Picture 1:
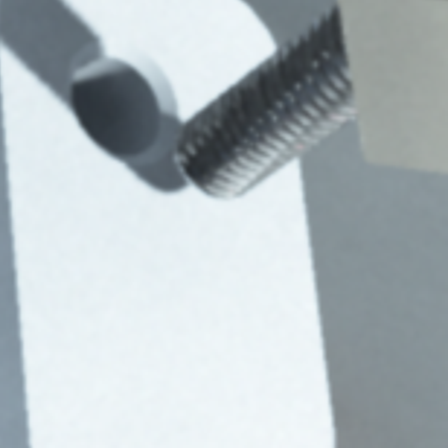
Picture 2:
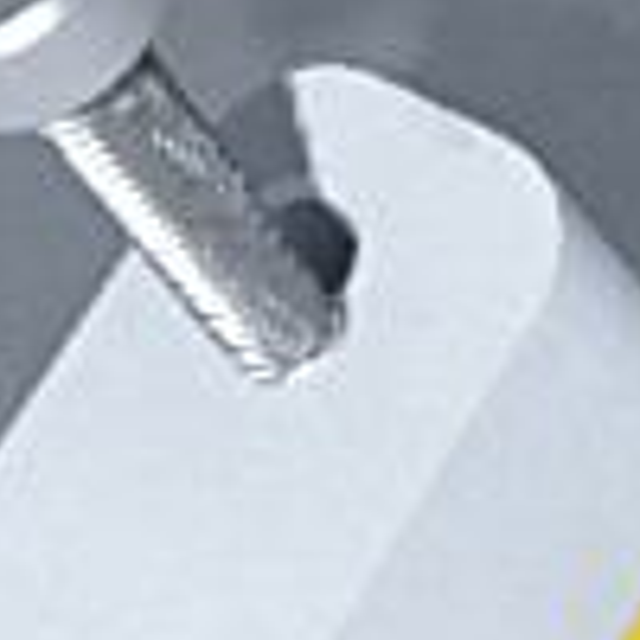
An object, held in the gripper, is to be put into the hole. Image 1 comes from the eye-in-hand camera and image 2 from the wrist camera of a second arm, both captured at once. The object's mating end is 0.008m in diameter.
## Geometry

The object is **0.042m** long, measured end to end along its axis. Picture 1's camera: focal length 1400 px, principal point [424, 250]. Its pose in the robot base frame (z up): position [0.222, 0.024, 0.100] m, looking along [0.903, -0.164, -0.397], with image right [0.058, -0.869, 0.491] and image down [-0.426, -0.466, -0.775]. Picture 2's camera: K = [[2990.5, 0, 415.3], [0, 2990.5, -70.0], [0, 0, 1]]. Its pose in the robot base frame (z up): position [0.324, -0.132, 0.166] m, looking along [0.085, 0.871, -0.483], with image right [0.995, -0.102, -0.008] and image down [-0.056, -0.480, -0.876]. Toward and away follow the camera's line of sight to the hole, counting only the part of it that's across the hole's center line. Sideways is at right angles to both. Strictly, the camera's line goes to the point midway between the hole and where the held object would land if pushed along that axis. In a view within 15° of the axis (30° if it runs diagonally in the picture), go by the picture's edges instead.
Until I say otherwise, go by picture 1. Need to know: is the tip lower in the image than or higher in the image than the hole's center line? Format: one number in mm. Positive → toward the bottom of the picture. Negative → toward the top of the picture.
7.6

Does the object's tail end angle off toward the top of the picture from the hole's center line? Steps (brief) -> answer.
Tip at [211, 160]
10 mm back along its center line: [283, 107]
If it were straight, that would be at [289, 123]
The difference has a component of 16.8 px toward the top of the picture
At about 12.69 px/mm, that's 16.8 / 12.69 = 1.3 mm
Its tail end leans asin(1.3 / 10) = 7° that way, so its tip points toward the bottom of the picture
=> Yes

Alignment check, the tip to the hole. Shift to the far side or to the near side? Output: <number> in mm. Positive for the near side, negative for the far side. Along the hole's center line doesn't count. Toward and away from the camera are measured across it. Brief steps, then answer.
Picture 1: tip at [211, 160], hole at [124, 101]
Picture 2: tip at [284, 335], hole at [290, 250]
Let g be the gap along the axis, d the offset away from picture 1's camera, and s the offset downward in picture 1
s ≈ 7.6 mm
In picture 1 it looks 3.7 mm out along the axis: 0.65 g + 0.76 d - 0.04 s = 3.7
In picture 2 it looks -3.4 mm out along the axis: 0.6 g - 0.61 d - 0.52 s = -3.4
Solving: g = 3.4 mm, d = 2.4 mm
=> 2.4
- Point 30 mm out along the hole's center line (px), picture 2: [68, 44]
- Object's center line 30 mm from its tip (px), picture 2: [81, 70]
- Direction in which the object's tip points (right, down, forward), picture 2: [0.35, 0.60, 0.71]
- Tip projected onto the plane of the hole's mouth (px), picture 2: [307, 355]
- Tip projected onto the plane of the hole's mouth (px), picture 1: [187, 171]
